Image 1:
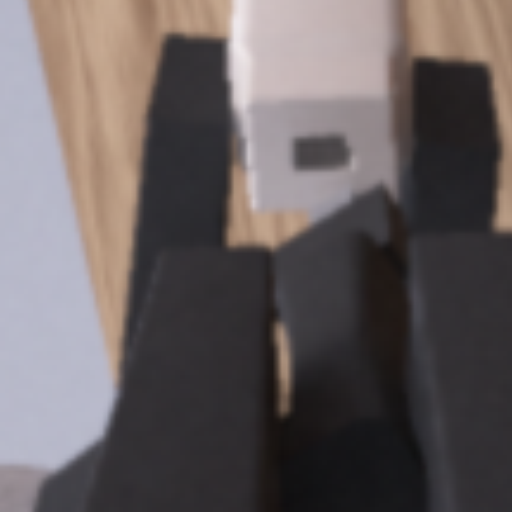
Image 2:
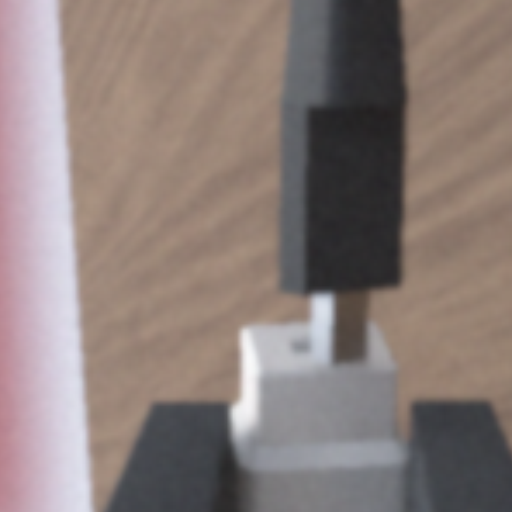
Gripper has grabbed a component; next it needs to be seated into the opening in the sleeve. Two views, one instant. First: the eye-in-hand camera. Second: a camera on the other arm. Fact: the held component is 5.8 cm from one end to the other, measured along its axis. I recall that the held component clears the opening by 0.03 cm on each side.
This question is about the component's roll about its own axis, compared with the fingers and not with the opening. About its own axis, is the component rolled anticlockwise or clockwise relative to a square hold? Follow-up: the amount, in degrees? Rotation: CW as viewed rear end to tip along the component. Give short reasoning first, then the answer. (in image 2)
Across its tip, its midline runs from (321, 363) to (358, 358)
Square in the fingers, that would run from (316, 360) to (363, 360)
So it's rolled about 29° anticlockwise
=> 29° anticlockwise
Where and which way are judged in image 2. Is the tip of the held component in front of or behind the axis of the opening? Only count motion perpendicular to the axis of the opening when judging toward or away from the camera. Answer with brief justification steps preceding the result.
Image 2: tip at (339, 360), opening at (318, 345)
Image 1: tip at (337, 209), opening at (321, 154)
Let g be the gap along the axis, d the offset away from image 2's camera, and s the offset to the right in image 2
s ≈ 1.9 mm
In image 2 it looks -1.3 mm out along the axis: 0.92 g + 0.38 d = -1.3
In image 1 it looks 4.7 mm out along the axis: 0.48 g - 0.87 d + 0.07 s = 4.7
Solving: g = 0.6 mm, d = -4.9 mm
=> in front
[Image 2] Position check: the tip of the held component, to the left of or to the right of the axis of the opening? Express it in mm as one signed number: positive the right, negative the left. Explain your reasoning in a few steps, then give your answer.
Tip at (339, 360), opening at (318, 345)
Gap along the axis ≈ 0.6 mm
Pushed straight in, it lands at (339, 366)
Its miss has a component of 21.2 px to the right
Scale that way ≈ 11.17 px/mm
Offset = 21.2 / 11.17 = 1.9 mm
=> 1.9
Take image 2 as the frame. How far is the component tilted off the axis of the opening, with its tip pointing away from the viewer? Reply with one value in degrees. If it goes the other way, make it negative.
-13
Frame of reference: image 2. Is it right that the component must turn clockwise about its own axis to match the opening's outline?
yes
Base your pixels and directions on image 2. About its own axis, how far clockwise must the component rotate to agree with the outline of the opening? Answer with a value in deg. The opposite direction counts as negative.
29
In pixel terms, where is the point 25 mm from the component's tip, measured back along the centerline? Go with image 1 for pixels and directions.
(343, 308)
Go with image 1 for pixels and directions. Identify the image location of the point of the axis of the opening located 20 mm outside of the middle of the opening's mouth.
(319, 278)
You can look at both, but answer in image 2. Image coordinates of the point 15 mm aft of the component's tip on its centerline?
(343, 186)
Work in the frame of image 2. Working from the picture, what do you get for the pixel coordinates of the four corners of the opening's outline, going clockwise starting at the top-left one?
(290, 339), (342, 337), (347, 350), (295, 353)
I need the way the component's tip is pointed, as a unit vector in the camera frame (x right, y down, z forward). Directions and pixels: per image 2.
[-0.01, 0.96, 0.29]
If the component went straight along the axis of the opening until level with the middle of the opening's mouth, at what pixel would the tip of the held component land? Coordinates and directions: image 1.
(337, 206)
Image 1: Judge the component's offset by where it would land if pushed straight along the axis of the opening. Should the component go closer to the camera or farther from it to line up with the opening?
Closer
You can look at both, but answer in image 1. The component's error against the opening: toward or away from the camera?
Away
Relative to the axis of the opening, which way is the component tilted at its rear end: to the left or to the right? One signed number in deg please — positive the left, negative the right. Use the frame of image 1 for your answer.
-1
